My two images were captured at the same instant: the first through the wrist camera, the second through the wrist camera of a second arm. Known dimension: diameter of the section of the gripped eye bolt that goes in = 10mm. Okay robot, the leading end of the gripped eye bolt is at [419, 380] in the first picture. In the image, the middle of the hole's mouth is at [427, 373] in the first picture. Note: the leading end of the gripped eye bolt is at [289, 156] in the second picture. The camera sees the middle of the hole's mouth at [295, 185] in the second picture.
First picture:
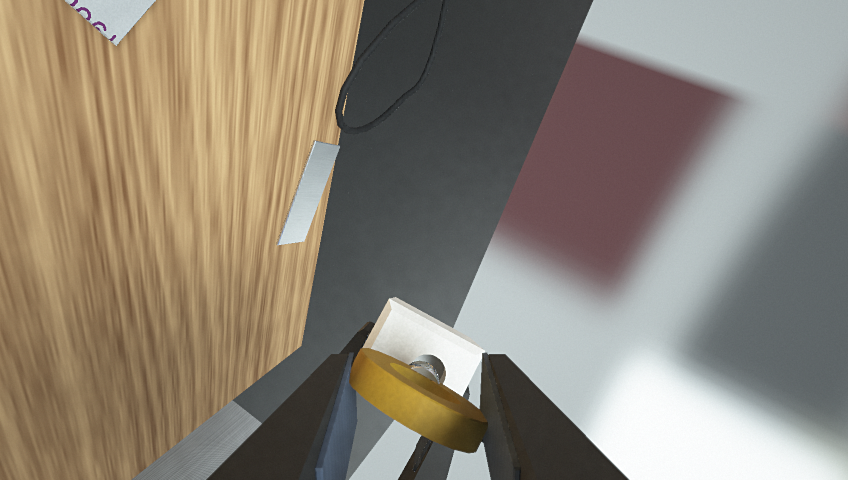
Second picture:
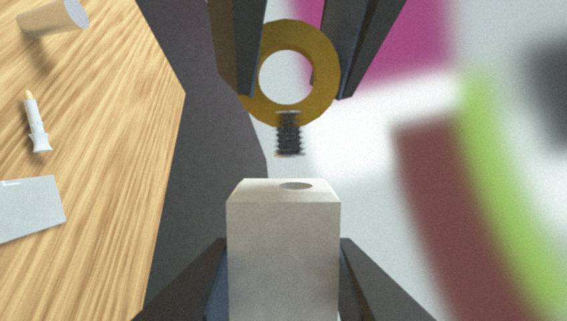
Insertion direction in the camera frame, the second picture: [0.00, 0.99, 0.14]

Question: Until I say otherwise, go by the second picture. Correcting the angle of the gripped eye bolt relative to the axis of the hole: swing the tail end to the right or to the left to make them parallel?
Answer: Right

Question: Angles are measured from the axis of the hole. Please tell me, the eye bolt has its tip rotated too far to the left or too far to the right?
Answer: Too far to the right.
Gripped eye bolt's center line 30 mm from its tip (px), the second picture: [285, 52]
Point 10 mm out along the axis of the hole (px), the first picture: [428, 380]

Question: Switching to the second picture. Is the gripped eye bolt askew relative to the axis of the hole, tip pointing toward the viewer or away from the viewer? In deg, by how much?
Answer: Toward, 2 degrees

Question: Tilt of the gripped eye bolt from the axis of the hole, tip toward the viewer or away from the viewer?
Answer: Toward
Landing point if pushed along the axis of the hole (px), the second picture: [289, 186]
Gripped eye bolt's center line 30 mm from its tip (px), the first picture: [417, 402]
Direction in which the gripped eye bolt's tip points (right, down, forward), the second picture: [0.04, 0.99, 0.10]
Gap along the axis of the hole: 0.0091 m
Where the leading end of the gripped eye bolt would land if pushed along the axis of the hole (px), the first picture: [419, 373]
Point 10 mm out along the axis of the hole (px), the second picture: [296, 152]
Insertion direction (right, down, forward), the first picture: [-0.01, 0.12, 0.99]

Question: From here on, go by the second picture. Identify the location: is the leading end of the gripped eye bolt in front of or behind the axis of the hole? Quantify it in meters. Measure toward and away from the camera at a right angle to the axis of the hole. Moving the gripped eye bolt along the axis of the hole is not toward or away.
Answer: In front, 0.0011 m

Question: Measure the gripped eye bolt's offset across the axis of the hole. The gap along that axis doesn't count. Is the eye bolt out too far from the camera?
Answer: No
